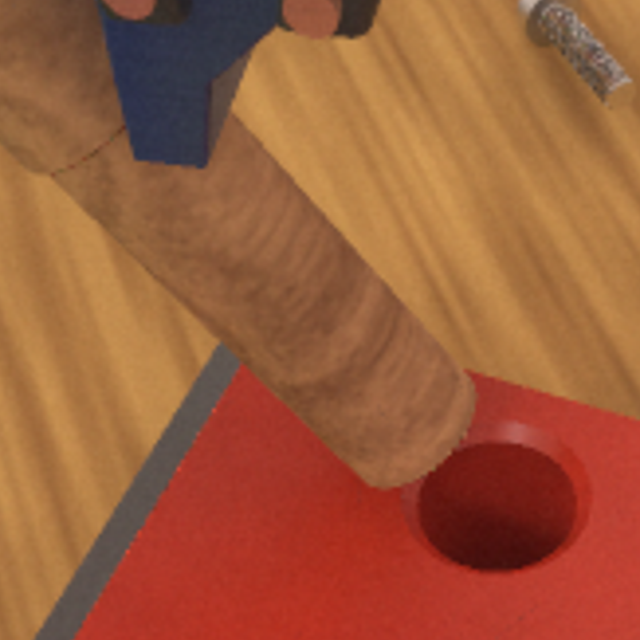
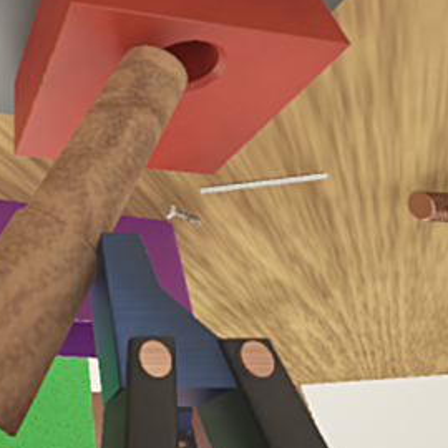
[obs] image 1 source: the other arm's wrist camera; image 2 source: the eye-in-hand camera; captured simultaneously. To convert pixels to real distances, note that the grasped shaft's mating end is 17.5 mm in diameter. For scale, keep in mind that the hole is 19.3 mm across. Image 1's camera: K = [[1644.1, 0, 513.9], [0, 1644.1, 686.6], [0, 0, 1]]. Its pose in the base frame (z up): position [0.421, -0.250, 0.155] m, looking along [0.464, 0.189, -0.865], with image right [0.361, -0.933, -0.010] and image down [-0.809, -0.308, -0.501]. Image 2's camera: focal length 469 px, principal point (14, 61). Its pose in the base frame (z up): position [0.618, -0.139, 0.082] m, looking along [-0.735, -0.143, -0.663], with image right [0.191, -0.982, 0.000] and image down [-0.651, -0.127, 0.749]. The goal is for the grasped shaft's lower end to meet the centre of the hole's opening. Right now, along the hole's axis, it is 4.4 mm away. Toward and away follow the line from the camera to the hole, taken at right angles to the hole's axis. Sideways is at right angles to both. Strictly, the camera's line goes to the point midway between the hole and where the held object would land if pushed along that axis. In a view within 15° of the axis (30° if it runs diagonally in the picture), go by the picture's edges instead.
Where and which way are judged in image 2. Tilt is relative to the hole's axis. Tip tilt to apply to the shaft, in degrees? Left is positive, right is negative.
+29.7°
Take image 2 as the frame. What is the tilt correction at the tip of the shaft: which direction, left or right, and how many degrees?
Left, 29.7°
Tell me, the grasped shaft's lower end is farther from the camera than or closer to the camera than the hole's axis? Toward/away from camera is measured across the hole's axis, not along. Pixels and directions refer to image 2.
closer
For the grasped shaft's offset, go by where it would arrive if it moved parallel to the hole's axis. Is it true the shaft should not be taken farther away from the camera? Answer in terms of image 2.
No
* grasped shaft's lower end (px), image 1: (419, 432)
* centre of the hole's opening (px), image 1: (496, 496)
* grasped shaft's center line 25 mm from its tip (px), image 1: (285, 293)
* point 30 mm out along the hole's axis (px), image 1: (491, 321)
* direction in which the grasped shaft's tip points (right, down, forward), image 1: [0.54, 0.50, 0.68]
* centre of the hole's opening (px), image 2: (184, 68)
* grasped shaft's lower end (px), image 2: (155, 69)
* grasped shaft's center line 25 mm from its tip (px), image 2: (115, 137)
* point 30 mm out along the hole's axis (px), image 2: (215, 164)
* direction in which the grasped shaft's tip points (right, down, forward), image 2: [0.54, -0.63, 0.56]
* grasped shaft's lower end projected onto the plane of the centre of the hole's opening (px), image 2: (151, 57)
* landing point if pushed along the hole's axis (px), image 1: (421, 455)
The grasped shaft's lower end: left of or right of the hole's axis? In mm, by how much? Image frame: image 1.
8.7 mm left
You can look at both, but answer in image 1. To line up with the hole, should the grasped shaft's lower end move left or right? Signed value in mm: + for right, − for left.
8.7
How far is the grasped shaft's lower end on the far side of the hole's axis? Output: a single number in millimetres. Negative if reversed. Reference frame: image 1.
6.9
